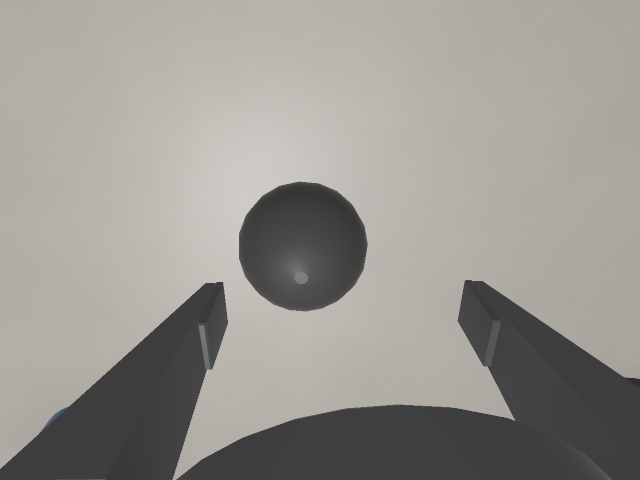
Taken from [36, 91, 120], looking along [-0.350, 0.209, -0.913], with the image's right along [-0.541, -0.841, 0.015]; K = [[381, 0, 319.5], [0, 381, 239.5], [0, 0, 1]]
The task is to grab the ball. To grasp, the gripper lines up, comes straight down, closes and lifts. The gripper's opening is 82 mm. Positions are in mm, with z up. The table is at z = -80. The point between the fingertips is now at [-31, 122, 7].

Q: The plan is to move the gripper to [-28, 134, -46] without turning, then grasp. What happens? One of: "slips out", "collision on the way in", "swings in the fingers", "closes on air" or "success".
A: success
